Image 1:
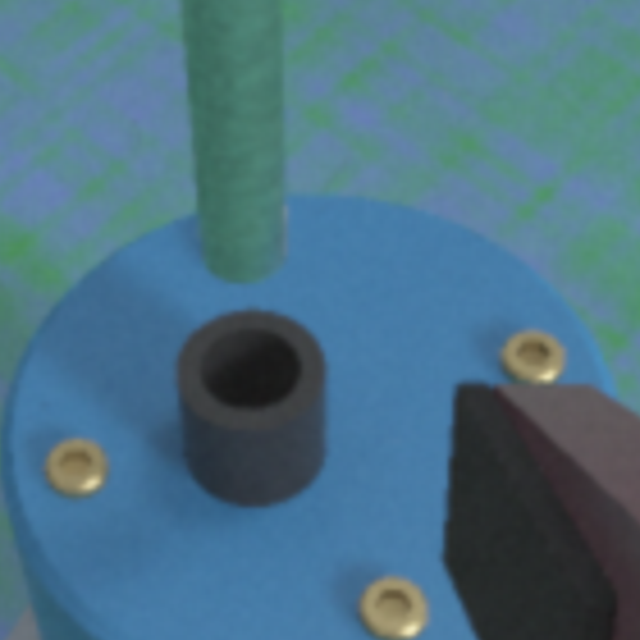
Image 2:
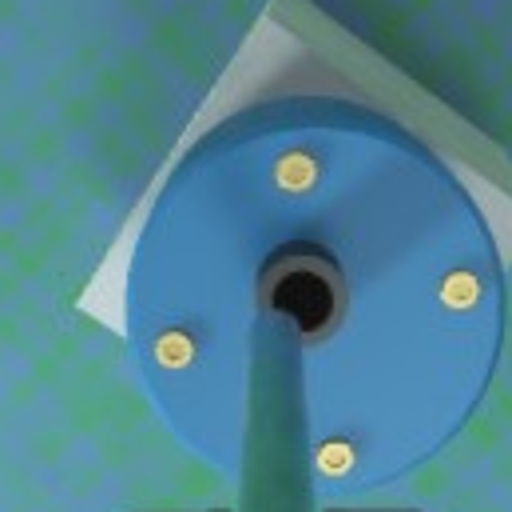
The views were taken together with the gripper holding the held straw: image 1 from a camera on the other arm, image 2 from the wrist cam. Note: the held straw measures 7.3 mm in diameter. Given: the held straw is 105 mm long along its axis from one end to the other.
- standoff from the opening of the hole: 23 mm
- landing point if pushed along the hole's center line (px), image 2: [273, 299]
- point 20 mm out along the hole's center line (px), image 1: [243, 231]
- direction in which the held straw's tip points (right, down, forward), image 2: [-0.02, -0.34, 0.94]
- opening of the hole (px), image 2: [302, 302]
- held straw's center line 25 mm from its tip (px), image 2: [275, 384]
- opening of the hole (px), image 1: [250, 368]
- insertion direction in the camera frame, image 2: [-0.03, -0.34, 0.94]
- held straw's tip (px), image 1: [244, 250]
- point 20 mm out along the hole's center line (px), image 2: [306, 332]
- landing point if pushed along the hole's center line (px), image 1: [252, 406]
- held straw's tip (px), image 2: [274, 335]
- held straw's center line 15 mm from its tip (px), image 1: [237, 127]
